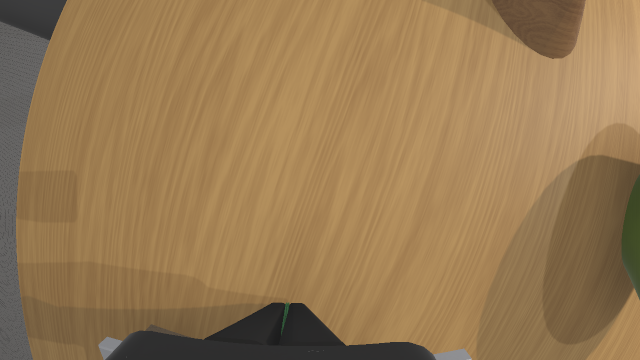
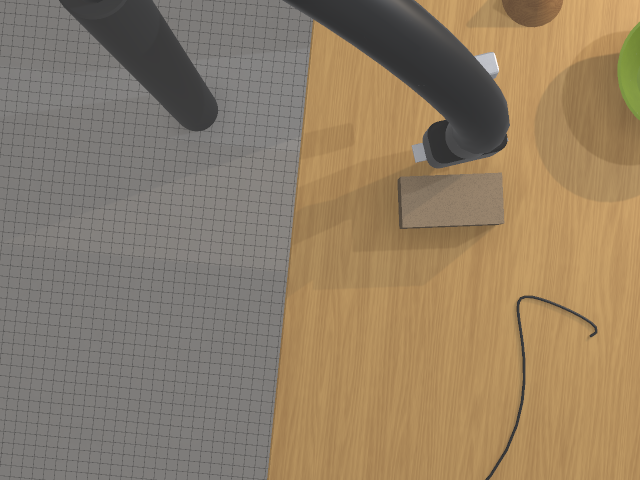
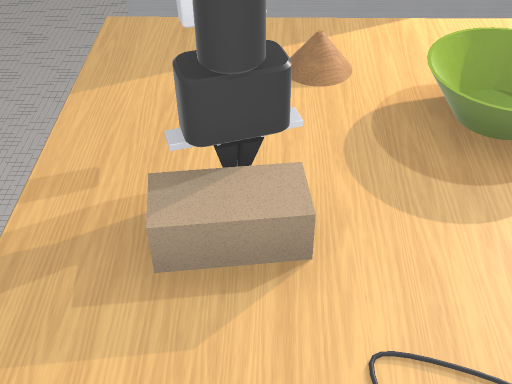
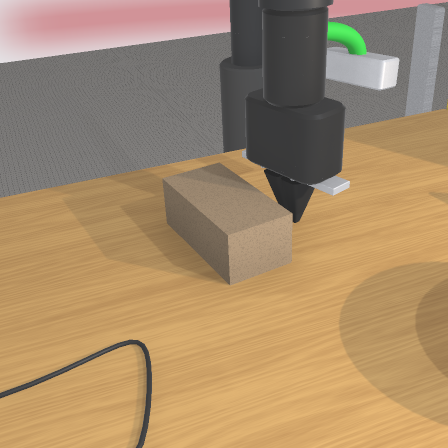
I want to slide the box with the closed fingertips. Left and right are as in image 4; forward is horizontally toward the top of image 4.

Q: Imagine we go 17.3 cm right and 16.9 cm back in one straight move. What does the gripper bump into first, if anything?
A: The bowl
